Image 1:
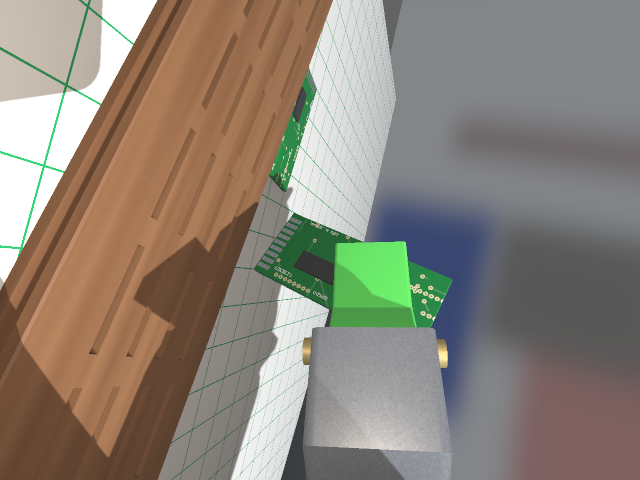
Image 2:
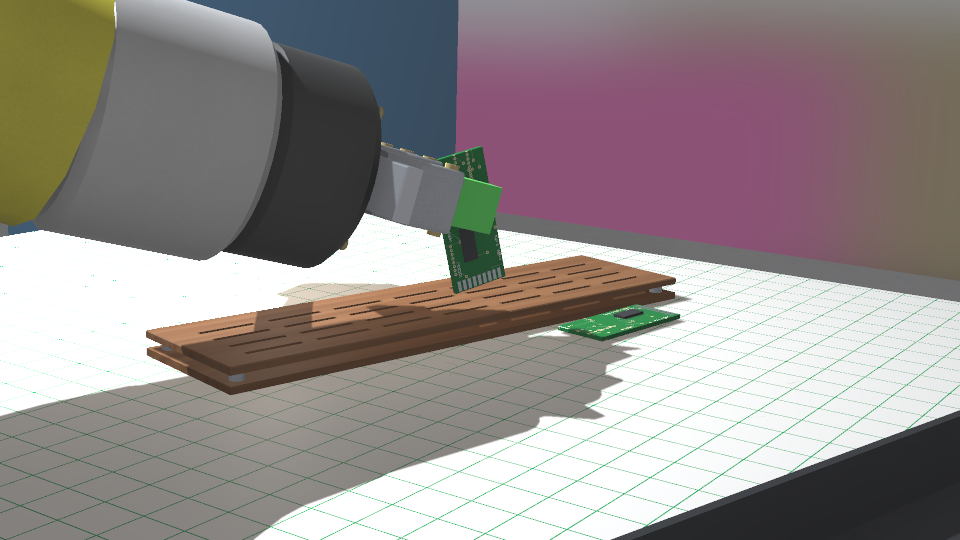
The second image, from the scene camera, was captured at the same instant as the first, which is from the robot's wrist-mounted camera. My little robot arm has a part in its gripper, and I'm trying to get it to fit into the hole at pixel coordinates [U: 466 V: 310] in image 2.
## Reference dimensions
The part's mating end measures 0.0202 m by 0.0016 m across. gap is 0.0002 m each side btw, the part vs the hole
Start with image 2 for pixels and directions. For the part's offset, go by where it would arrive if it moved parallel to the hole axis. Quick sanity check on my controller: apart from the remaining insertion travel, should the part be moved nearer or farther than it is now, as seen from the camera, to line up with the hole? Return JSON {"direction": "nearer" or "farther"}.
{"direction": "farther"}
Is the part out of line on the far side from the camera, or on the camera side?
On the camera side, 5 mm.
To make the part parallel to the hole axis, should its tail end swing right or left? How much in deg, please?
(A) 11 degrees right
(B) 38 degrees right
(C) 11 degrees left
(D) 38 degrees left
A
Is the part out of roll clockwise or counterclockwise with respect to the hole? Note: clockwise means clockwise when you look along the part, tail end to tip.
Clockwise
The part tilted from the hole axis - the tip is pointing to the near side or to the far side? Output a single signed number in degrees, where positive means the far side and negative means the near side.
6
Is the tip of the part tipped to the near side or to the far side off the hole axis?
Far side
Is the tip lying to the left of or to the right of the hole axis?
Right
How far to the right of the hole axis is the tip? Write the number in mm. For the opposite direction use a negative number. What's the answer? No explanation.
4
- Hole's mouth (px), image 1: (232, 224)
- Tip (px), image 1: (274, 241)
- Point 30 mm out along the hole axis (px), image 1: (337, 247)
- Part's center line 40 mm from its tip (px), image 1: (407, 303)
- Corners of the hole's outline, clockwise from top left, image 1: (244, 189), (247, 192), (221, 260), (217, 258)
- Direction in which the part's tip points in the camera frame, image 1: [-0.84, -0.37, 0.39]
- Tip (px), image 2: (479, 284)
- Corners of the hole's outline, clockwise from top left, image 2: (442, 313), (486, 305), (490, 306), (446, 315)
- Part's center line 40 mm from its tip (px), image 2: (459, 173)
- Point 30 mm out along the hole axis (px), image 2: (468, 225)
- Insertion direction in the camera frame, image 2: [-0.03, 0.97, 0.22]
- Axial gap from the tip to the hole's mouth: 10 mm
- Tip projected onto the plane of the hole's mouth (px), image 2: (479, 314)
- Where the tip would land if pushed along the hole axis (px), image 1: (242, 233)
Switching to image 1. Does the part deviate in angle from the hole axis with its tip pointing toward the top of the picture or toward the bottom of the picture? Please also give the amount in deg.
Up, 11 degrees
